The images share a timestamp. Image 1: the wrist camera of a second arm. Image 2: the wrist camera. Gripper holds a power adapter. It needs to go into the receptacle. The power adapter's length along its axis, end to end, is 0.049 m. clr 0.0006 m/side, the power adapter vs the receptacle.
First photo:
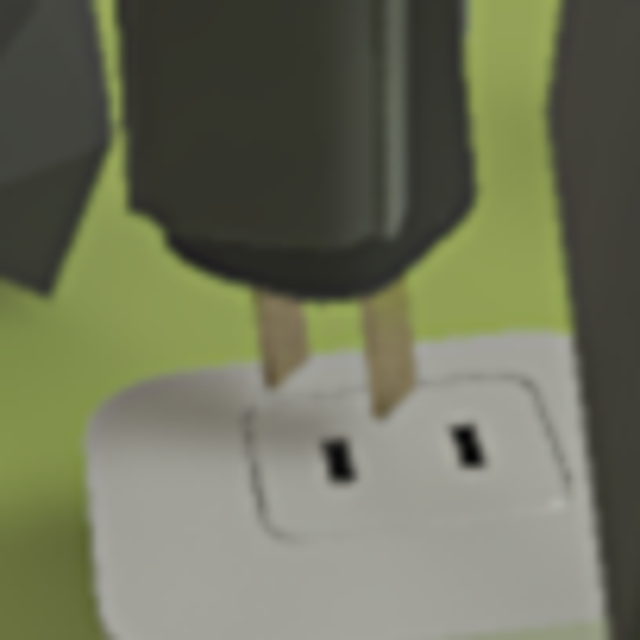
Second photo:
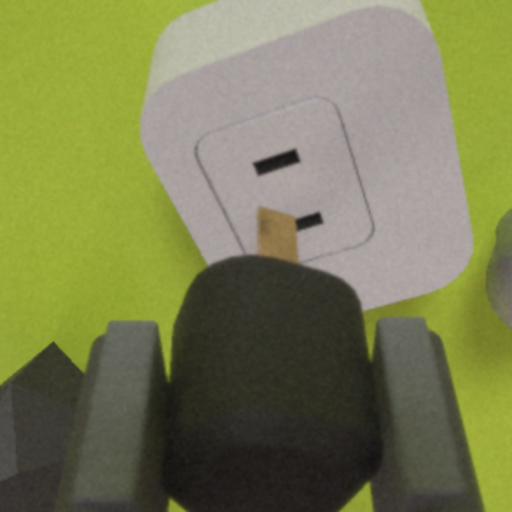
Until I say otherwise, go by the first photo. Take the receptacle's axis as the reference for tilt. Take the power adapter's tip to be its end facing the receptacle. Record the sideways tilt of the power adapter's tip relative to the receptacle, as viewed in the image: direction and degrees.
Right, 3°
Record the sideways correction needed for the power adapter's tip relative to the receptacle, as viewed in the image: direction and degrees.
Left, 3°
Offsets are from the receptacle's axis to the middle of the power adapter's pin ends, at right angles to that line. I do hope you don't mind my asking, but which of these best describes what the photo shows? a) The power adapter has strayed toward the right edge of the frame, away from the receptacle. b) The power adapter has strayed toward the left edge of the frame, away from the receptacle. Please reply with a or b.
b
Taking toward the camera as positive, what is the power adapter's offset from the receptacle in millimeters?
-6 mm
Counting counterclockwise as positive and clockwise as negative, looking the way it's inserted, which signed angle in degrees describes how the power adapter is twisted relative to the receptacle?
-41°
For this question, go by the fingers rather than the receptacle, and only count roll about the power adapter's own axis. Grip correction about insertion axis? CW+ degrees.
-21°
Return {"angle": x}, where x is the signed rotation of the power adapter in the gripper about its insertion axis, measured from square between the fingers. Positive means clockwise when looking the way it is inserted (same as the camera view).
{"angle": 21}
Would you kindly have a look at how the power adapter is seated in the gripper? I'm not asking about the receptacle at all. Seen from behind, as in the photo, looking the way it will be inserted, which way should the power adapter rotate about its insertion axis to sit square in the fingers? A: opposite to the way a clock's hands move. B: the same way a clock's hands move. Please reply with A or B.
A
